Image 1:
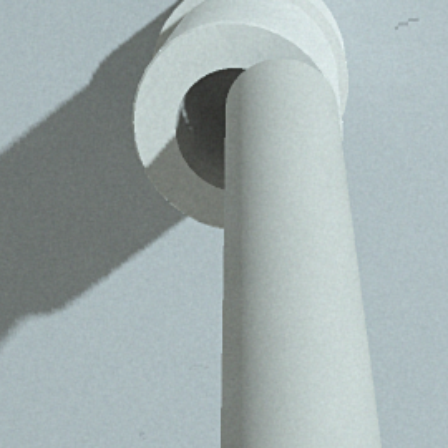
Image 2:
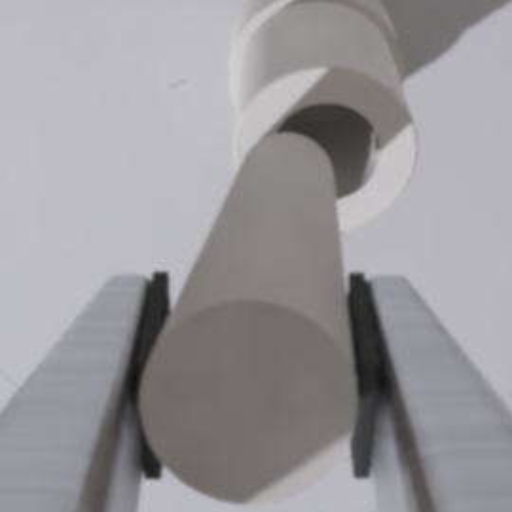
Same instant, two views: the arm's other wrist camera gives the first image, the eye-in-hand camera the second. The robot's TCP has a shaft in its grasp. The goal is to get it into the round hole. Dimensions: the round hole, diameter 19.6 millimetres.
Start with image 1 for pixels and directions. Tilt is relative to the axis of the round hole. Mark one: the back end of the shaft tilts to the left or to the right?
right
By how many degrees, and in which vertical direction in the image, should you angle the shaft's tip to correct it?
17° down
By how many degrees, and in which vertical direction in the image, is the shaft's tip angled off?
17° up
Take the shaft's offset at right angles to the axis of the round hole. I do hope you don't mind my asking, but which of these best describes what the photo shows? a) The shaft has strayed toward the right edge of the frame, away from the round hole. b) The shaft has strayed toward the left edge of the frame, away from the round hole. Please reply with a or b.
a
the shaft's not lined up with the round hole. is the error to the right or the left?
to the right
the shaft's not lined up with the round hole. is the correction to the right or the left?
to the left
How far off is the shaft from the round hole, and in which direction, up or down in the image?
4 mm up
